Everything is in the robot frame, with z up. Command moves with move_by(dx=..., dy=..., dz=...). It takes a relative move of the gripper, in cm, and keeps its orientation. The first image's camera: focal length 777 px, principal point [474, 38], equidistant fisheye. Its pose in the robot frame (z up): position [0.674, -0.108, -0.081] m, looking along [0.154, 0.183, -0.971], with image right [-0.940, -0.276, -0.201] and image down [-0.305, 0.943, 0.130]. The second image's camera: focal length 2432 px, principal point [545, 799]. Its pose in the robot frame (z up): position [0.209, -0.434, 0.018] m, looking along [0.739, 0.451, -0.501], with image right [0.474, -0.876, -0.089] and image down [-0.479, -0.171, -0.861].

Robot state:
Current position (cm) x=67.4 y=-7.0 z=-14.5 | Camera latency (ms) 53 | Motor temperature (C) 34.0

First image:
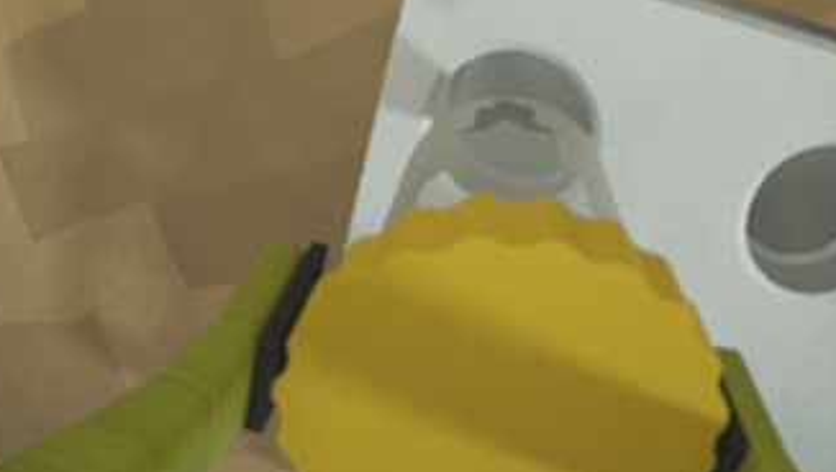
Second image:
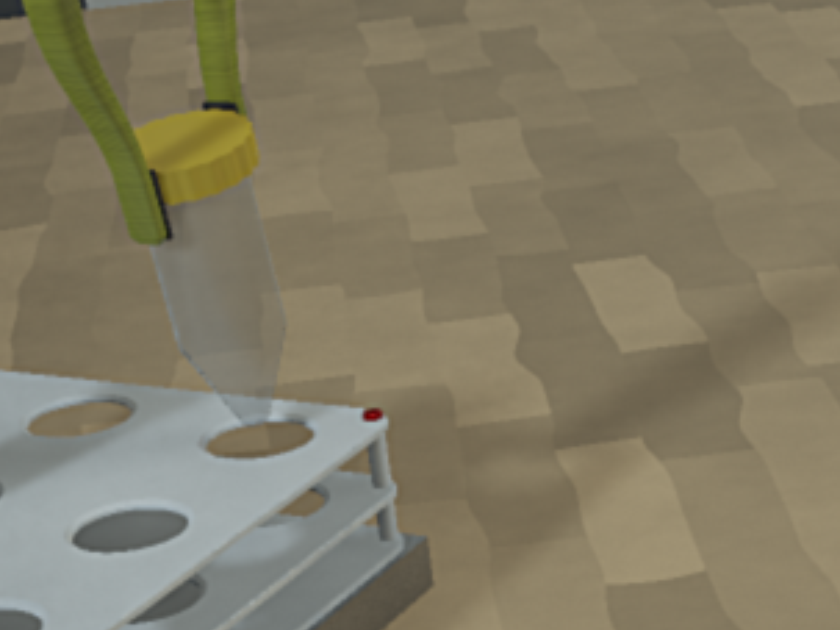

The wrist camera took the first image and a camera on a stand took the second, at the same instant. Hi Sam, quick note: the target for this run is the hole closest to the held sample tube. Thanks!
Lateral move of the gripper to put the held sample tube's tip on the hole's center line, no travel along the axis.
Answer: move_by(dx=0.0, dy=0.0, dz=0.0)
